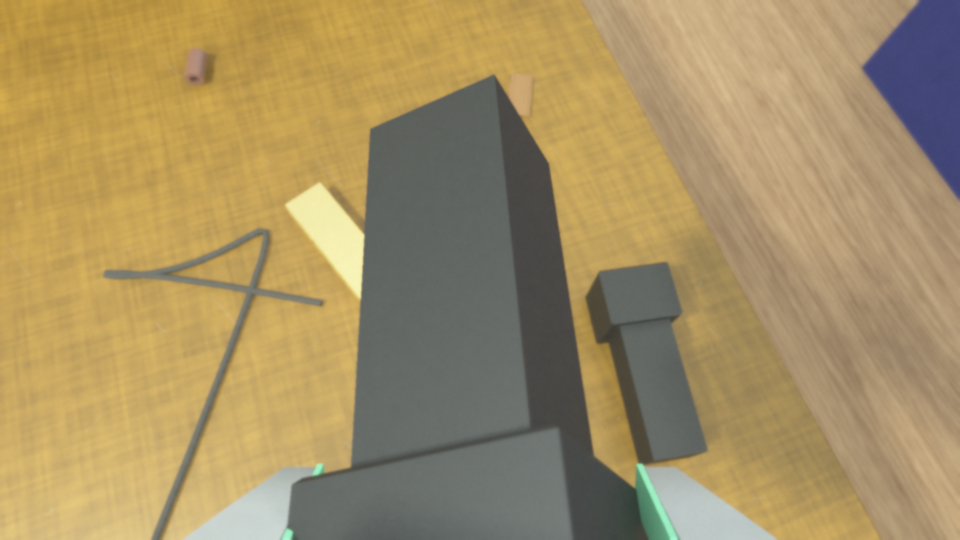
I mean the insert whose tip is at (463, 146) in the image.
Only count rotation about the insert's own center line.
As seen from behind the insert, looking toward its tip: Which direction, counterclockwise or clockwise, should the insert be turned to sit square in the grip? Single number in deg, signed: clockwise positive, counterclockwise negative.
+27
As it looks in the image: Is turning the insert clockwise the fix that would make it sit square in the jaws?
Yes
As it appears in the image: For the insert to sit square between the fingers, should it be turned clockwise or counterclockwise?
Clockwise
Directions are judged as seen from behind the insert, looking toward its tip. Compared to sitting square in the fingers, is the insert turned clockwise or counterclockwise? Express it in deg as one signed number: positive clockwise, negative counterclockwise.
-27
